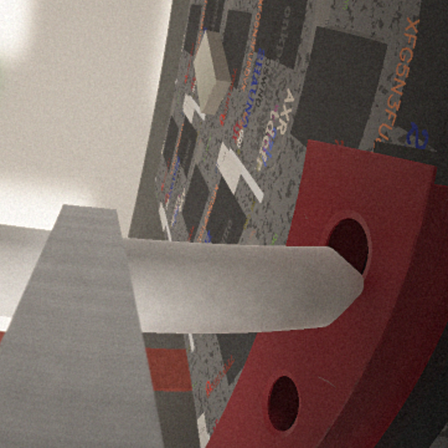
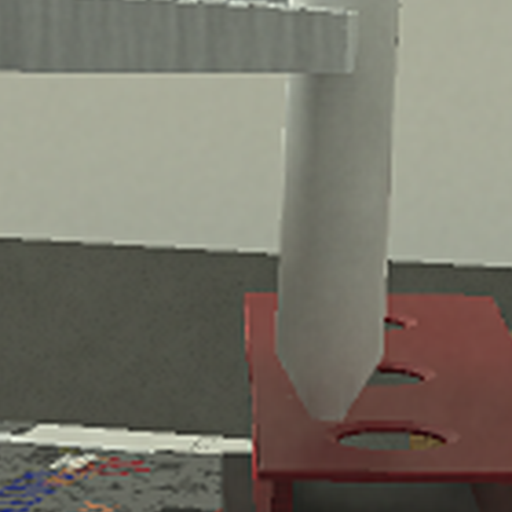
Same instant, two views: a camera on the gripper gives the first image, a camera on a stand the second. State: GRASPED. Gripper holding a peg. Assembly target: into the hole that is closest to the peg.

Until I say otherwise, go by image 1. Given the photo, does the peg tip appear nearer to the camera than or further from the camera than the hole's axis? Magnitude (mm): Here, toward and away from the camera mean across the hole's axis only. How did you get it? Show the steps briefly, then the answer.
Image 1: tip at [356, 284], hole at [342, 253]
Image 2: tip at [326, 416], hole at [391, 434]
Let g be the gap along the axis, d the offset away from image 1's camera, and s the offset downward in image 1
s ≈ 6.7 mm
In image 1 it looks -3.7 mm out along the axis: 0.75 g + 0.66 d - 0.03 s = -3.7
In image 2 it looks -9.6 mm across the axis (right is positive): 0.89 d - 0.46 s = -9.6
Solving: g = 1.8 mm, d = -7.3 mm
Answer: Nearer, 7.3 mm
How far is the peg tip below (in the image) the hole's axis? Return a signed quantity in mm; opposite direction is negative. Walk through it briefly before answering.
Tip at [356, 284], hole at [342, 253]
Gap along the axis ≈ 1.9 mm
Pushed straight in, it lands at [362, 284]
Its miss has a component of 31.2 px toward the bottom of the picture
Scale that way ≈ 4.63 px/mm
Offset = 31.2 / 4.63 = 6.7 mm
Answer: +6.7
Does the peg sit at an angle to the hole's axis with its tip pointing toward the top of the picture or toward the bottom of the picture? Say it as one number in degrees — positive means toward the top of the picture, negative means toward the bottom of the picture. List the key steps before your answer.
Tip at [356, 284]
50 mm back along its center line: [117, 283]
If it were straight, that would be at [119, 278]
The difference has a component of 5.7 px toward the bottom of the picture
At about 5.96 px/mm, that's 5.7 / 5.96 = 1.0 mm
Its tail end leans asin(1.0 / 50) = 1° that way, so its tip points toward the top of the picture
Answer: +1
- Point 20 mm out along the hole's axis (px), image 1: [271, 251]
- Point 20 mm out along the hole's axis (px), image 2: [394, 300]
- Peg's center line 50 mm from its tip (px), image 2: [341, 77]
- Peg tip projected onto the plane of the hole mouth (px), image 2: [326, 429]
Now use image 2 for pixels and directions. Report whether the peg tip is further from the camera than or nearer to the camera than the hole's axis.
Further
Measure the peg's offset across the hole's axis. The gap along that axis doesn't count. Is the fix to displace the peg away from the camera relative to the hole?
No
